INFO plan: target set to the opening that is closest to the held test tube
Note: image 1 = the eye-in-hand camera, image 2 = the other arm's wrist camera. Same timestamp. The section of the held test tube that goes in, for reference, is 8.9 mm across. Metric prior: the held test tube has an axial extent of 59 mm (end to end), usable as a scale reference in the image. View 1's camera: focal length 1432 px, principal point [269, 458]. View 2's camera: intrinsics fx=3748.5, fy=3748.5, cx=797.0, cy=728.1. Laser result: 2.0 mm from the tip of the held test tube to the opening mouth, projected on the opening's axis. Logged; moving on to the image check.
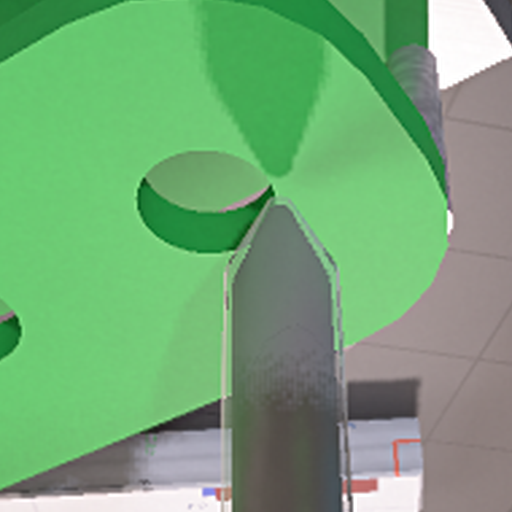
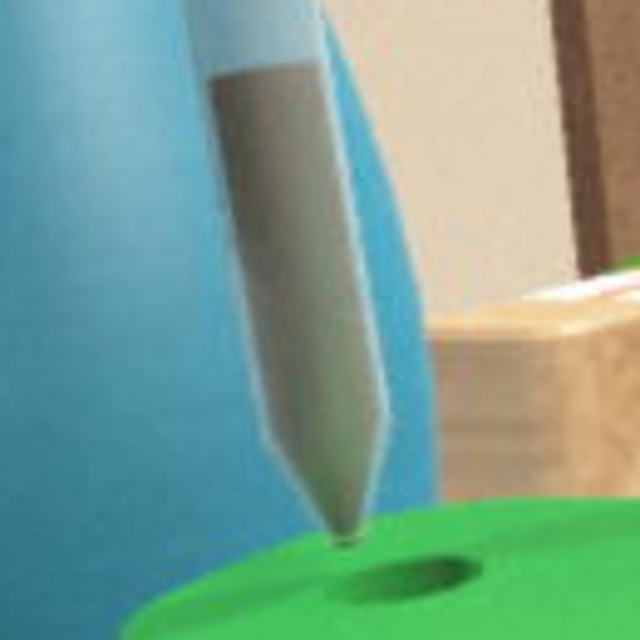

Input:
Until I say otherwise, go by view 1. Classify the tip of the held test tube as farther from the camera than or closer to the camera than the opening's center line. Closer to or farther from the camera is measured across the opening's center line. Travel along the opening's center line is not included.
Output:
Closer
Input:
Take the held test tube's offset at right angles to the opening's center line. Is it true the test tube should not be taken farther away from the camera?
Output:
No
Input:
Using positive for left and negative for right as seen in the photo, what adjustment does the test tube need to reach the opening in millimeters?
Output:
+6 mm
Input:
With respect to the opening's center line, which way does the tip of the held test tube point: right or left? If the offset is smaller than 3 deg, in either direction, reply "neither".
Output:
neither
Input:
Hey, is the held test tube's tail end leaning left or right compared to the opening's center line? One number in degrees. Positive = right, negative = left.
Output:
+1
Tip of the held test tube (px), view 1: [279, 206]
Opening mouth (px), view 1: [206, 203]
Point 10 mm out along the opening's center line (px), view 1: [202, 294]
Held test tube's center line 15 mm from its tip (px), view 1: [283, 348]
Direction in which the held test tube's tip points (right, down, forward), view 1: [-0.01, -0.80, 0.59]
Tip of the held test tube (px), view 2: [347, 543]
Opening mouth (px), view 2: [403, 580]
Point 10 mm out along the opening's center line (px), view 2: [379, 439]
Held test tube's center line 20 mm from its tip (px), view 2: [296, 260]
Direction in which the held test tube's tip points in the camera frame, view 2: [0.14, 0.95, 0.27]
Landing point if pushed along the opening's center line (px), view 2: [352, 570]
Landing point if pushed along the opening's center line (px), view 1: [279, 189]
